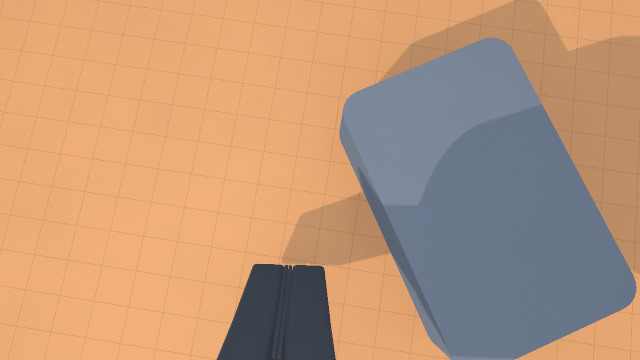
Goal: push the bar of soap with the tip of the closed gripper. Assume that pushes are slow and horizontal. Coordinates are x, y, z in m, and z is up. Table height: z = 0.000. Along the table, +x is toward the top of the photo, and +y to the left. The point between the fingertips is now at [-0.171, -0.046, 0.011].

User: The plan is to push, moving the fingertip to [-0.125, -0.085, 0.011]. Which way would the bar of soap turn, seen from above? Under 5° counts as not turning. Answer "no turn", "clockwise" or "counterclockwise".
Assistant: clockwise
